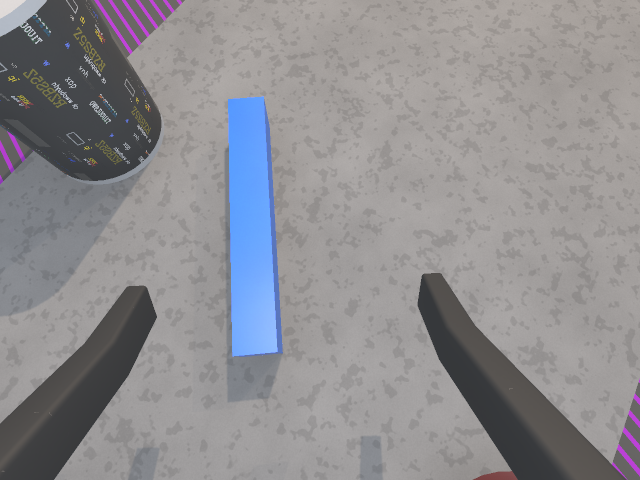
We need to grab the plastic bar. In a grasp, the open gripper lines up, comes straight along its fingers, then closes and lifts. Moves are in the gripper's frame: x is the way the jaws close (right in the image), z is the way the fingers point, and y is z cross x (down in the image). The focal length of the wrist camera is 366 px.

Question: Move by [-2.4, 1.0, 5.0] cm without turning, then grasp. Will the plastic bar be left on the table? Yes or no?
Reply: Yes

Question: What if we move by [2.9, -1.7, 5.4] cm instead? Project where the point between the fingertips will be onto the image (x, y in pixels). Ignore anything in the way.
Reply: [349, 189]

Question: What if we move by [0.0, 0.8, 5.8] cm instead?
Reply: [292, 233]

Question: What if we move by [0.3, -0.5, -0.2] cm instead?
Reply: [295, 290]
